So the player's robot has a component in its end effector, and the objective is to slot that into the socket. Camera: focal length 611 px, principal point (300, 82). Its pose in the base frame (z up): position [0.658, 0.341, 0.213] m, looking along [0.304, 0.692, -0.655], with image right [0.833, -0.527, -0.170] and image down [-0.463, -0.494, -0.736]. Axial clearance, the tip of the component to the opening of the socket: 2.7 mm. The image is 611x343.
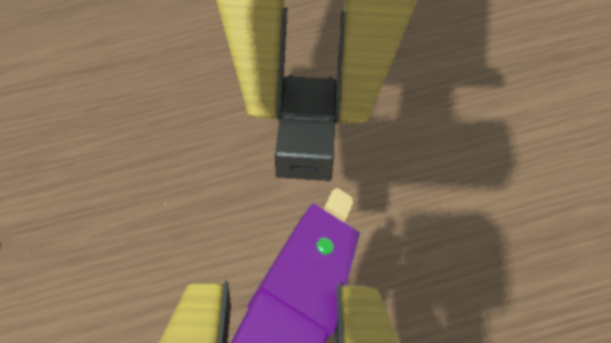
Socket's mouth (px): (303, 168)
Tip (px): (343, 193)
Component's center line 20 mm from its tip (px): (309, 272)
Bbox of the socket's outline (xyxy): [290, 165, 317, 172]
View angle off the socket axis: 51°
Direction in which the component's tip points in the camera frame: [0.35, -0.54, 0.77]
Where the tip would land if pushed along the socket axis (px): (344, 182)
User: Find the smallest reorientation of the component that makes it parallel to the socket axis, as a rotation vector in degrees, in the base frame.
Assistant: [8, -6, 15]
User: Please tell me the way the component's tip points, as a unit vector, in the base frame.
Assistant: [0.77, 0.61, -0.17]
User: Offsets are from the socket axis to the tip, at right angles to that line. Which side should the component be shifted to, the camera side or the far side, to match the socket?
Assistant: The camera side, 3.7 mm.
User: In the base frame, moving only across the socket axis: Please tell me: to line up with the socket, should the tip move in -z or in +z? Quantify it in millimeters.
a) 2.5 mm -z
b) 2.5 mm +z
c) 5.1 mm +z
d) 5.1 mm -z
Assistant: c
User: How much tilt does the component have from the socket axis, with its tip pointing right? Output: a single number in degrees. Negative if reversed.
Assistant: 17
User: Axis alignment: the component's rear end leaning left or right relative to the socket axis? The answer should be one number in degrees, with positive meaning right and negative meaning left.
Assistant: -17
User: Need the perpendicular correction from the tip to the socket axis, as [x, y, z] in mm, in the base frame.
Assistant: [-5.9, 4.3, 5.1]
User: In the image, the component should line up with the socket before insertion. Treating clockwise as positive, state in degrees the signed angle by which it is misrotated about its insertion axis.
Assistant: +22°
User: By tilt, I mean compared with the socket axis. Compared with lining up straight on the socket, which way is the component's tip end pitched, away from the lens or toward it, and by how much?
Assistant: Away from the lens, 8°
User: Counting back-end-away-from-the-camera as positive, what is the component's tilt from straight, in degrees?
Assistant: -8 degrees
